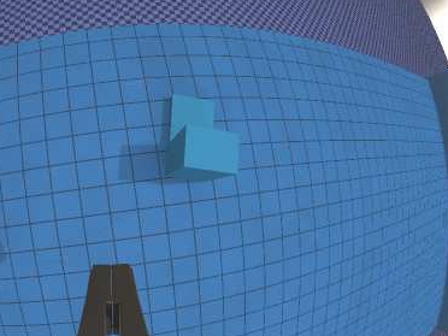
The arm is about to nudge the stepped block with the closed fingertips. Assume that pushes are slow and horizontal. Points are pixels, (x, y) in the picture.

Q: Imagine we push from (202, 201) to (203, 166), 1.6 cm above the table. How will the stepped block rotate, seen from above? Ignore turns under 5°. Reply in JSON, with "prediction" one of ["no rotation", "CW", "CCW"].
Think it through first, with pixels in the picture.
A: In the picture, it goes mostly up.
The center of mass is at (196, 149). Projected to the push's height, it's at (192, 151).
The push's line passes right of the center of mass.
Pushing up, right of the center of mass, turns it counterclockwise.
Answer: {"prediction": "CCW"}
